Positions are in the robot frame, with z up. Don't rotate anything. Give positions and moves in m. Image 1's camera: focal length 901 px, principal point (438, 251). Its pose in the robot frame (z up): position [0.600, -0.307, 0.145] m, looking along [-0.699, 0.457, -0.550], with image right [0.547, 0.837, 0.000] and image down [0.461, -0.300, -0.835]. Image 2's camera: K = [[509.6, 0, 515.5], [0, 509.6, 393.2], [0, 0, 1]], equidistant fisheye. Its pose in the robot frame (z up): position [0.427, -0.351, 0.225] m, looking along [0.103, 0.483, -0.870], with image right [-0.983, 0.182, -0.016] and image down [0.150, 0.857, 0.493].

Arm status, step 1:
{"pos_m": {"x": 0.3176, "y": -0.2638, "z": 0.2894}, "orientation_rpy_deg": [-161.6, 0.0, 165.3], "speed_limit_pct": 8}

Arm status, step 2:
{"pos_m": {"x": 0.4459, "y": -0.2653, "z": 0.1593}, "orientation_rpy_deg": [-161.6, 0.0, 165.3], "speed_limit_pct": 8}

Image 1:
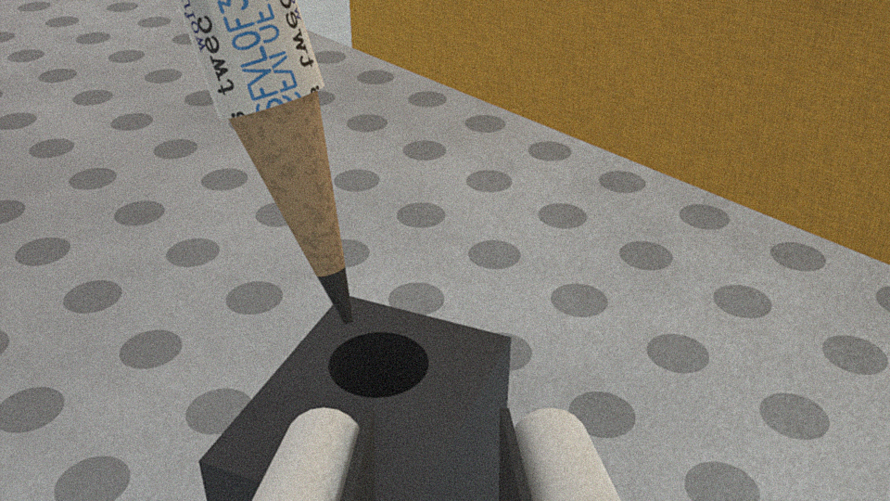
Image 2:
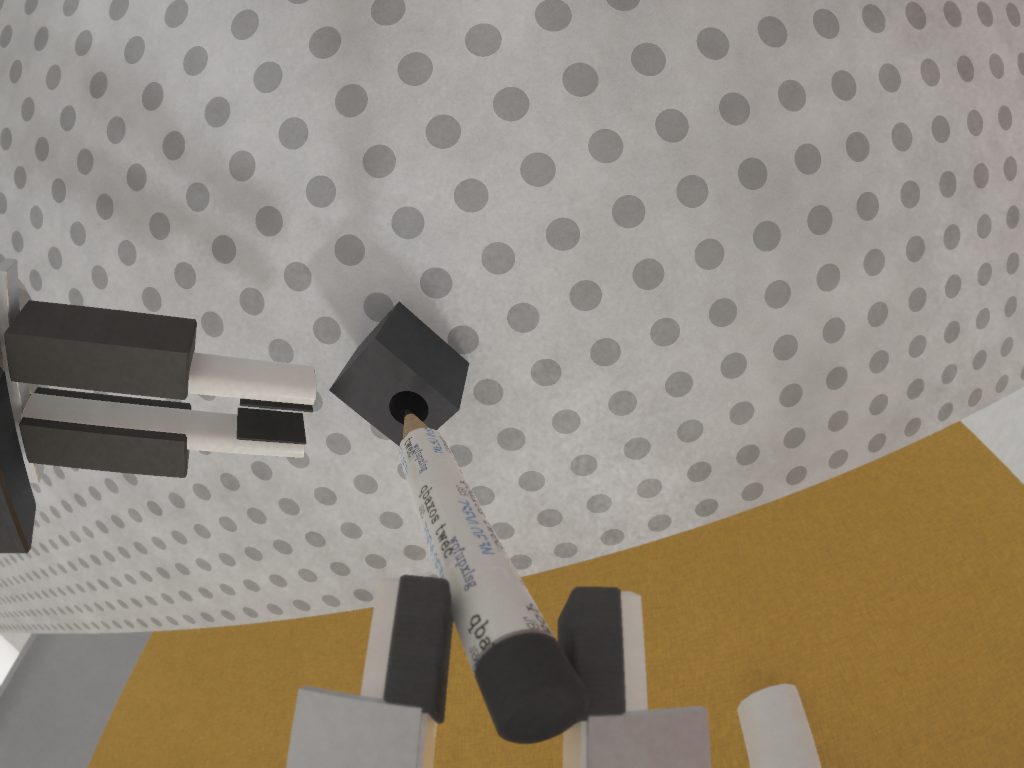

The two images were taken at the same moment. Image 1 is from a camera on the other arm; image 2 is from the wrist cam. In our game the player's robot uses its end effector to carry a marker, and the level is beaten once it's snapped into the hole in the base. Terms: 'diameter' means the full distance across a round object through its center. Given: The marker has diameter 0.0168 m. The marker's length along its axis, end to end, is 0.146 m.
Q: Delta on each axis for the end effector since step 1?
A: {"x": 0.1283, "y": -0.0015, "z": -0.1301}
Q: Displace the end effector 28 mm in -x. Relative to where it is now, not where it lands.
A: {"x": -0.0280, "y": 0.0000, "z": 0.0000}
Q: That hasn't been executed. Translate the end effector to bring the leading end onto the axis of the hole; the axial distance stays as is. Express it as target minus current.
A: {"x": 0.0024, "y": 0.0040, "z": 0.0000}
